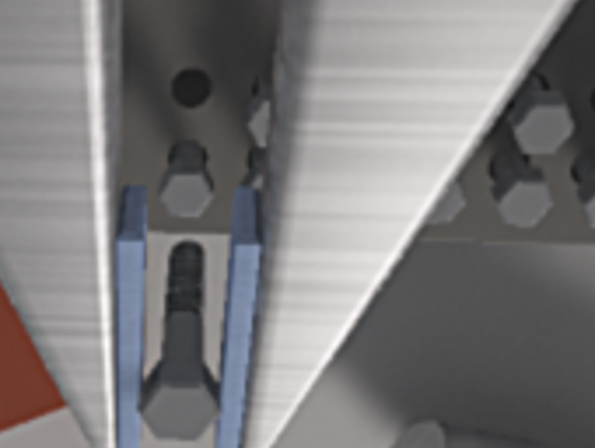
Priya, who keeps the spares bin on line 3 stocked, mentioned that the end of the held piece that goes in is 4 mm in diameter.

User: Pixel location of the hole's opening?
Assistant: (191, 88)
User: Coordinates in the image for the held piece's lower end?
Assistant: (187, 256)
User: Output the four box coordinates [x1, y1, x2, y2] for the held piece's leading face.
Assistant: [168, 238, 207, 273]
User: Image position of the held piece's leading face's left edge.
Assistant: (168, 255)
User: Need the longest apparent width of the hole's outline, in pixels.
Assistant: 42 px
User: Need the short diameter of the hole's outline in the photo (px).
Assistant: 40 px
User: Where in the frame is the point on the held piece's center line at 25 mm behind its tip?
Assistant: (179, 398)
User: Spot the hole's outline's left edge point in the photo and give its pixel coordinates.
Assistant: (170, 87)
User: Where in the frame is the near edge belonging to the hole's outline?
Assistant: (192, 67)
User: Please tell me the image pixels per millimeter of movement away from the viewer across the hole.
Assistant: 7.7
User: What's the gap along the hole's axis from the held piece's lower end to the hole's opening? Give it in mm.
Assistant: 44.2 mm
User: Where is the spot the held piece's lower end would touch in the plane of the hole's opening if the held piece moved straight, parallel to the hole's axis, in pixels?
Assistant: (196, 89)
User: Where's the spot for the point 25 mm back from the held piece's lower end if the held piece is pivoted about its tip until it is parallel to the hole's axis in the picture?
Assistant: (180, 398)
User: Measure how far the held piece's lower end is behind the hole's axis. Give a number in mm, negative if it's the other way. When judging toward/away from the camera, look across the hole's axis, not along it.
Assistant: 0.2
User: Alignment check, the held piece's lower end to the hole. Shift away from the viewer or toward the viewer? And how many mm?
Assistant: Toward, 0.2 mm
